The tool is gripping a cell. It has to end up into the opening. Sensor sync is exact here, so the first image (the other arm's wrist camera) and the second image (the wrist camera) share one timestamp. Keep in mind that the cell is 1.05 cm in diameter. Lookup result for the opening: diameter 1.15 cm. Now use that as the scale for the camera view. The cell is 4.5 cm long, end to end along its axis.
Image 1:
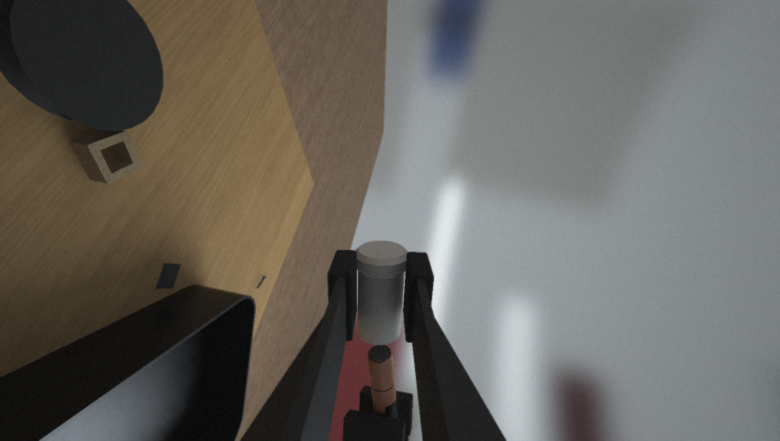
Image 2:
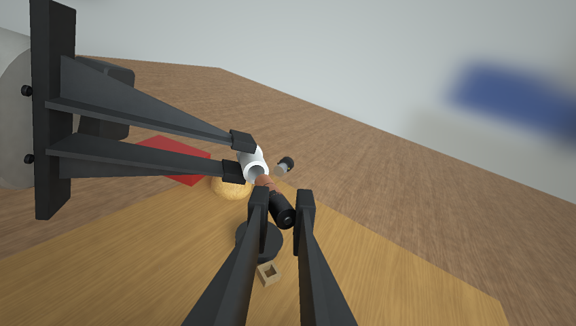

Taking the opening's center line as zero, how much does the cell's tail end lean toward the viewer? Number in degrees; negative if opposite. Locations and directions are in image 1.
-1
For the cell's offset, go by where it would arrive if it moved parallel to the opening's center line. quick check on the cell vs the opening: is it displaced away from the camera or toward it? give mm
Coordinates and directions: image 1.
away from the camera, 1.7 mm
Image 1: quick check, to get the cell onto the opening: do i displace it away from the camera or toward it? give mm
toward the camera, 1.7 mm
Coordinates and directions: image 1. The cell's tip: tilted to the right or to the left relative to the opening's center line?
Left
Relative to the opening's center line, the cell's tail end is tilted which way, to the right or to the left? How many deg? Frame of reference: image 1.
Right, 7°
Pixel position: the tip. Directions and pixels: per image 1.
(379, 352)
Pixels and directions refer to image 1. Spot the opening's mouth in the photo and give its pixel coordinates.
(378, 329)
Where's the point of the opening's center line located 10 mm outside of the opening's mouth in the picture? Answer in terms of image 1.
(378, 350)
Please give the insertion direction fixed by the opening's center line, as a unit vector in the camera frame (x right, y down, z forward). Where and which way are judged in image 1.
[0.04, -0.95, -0.30]
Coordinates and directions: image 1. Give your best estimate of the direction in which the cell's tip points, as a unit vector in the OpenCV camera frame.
[-0.07, -0.95, -0.32]
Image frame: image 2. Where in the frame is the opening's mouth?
(256, 172)
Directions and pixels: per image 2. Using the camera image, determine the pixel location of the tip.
(262, 181)
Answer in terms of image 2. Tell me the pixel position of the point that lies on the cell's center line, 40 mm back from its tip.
(284, 215)
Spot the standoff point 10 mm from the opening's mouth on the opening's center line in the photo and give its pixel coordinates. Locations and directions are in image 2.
(258, 179)
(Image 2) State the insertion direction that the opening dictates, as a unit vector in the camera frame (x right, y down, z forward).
[-0.30, -0.41, 0.86]
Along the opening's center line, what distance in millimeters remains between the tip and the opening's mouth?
12.8 mm
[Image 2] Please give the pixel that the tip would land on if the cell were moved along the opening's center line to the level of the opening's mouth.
(258, 172)
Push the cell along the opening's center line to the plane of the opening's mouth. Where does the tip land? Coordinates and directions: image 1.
(380, 326)
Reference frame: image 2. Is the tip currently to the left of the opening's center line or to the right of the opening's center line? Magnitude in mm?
Right, 1.8 mm
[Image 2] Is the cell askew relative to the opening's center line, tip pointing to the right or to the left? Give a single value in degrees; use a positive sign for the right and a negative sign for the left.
-5
